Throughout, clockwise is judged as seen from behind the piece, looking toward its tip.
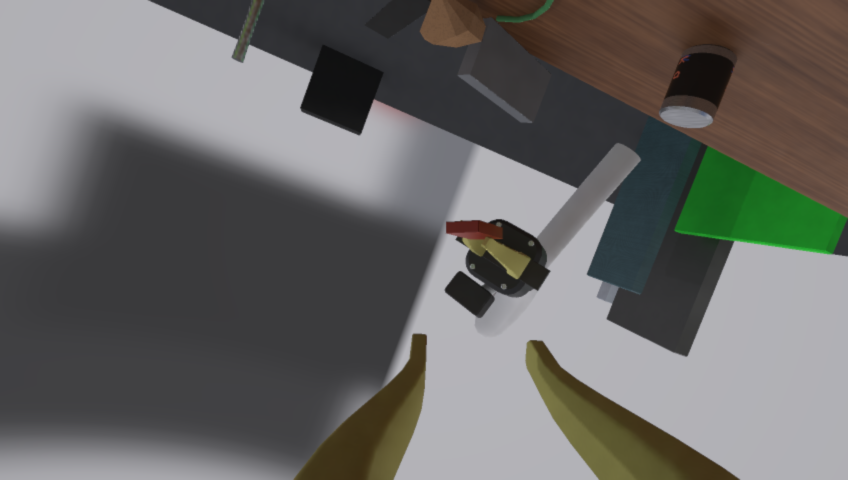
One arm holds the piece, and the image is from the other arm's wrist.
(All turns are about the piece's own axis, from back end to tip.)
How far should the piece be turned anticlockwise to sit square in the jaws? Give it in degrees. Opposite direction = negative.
31
